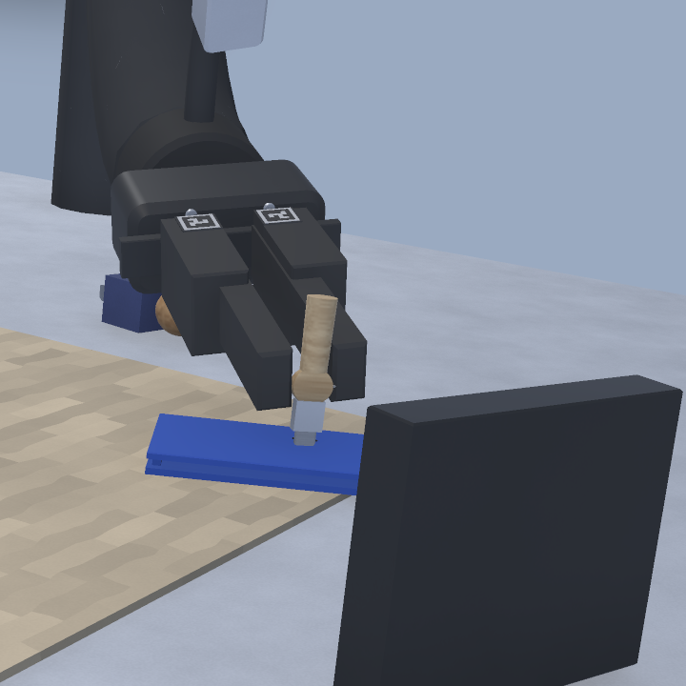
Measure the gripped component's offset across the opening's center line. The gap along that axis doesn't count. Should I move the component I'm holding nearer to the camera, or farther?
I should move it farther.
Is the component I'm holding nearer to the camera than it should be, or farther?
It's nearer than it should be.
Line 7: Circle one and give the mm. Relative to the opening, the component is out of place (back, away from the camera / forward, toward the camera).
Forward, toward the camera, 8.1 mm
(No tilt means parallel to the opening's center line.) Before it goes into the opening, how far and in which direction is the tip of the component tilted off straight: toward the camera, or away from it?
3° toward the camera
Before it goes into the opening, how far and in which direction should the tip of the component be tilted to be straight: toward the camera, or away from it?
3° away from the camera
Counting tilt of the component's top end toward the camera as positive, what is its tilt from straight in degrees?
-3°
